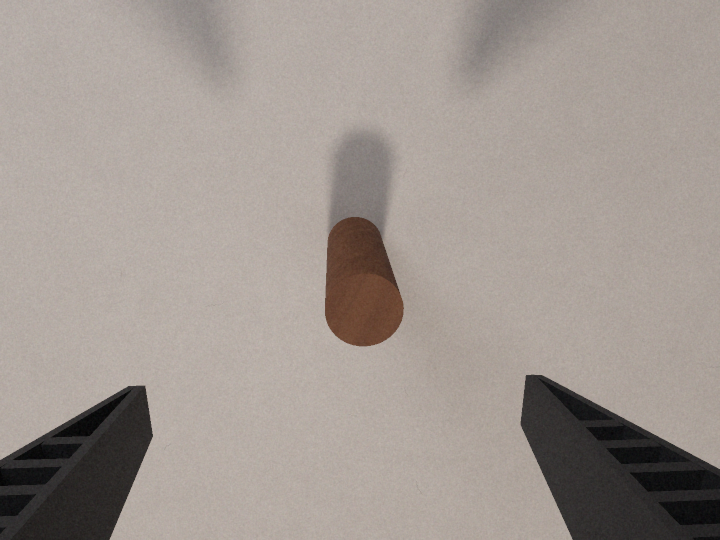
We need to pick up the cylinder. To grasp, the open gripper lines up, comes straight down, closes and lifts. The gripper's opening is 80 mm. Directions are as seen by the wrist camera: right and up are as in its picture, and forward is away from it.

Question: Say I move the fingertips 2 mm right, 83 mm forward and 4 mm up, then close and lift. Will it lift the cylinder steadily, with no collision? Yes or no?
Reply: No

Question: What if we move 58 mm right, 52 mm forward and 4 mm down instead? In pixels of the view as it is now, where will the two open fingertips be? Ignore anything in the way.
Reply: (404, 378) and (656, 372)
